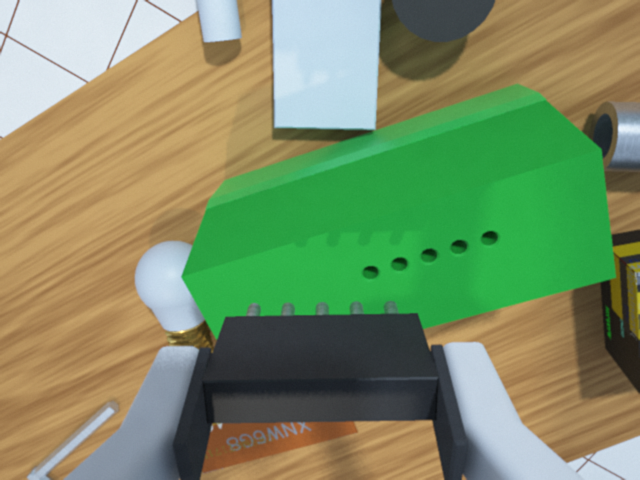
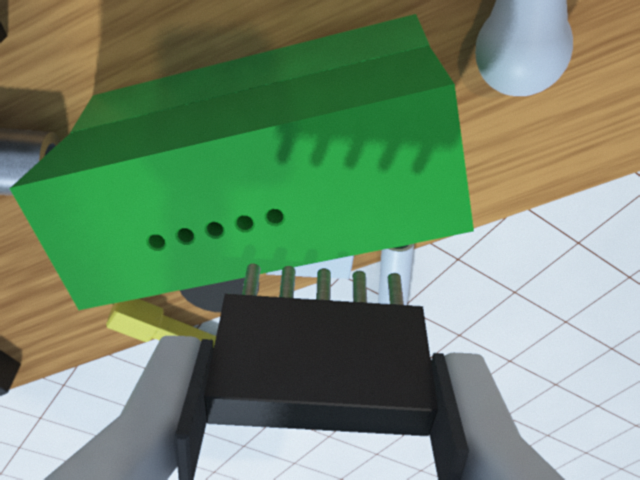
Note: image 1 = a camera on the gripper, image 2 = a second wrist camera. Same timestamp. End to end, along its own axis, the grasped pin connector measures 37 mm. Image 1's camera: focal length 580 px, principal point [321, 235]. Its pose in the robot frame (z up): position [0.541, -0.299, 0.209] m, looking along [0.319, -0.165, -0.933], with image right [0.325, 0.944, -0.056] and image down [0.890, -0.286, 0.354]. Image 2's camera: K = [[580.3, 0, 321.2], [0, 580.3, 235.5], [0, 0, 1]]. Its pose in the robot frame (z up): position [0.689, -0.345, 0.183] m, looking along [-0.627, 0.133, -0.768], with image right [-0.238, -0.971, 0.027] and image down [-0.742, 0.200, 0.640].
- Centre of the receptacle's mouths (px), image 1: [429, 256]
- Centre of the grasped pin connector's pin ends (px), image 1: [322, 307]
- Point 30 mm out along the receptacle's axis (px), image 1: [451, 330]
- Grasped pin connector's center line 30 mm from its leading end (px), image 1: [321, 379]
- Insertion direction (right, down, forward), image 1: [0.00, -0.50, 0.86]
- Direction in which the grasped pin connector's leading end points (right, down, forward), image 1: [0.01, -0.33, 0.94]
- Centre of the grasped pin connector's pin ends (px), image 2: [324, 272]
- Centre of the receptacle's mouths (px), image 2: [214, 229]
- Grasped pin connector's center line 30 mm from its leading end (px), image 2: [320, 385]
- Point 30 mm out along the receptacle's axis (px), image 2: [190, 300]
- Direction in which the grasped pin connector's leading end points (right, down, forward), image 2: [0.02, -0.66, 0.75]
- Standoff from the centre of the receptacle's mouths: 18.8 mm
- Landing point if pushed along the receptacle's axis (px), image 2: [324, 231]
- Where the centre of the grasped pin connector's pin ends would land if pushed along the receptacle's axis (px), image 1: [322, 264]
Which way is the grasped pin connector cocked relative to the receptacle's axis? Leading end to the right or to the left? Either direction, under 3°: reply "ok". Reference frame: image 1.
ok
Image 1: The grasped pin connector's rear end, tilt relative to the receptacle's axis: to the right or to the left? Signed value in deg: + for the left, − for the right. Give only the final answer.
-1
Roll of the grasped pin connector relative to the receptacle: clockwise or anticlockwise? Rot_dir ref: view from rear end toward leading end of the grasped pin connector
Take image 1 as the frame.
Clockwise
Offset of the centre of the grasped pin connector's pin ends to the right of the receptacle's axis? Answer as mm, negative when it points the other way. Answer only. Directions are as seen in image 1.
-28.0
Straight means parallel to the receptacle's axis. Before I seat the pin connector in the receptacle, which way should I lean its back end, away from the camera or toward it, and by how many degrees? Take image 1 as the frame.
Away from the camera, by 11 degrees.
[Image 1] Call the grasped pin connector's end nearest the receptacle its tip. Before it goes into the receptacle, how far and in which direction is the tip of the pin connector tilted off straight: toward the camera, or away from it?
11° away from the camera
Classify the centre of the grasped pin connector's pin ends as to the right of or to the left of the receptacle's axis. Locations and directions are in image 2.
Right
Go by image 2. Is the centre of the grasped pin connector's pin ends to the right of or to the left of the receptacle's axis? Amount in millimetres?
Right, 27.6 mm
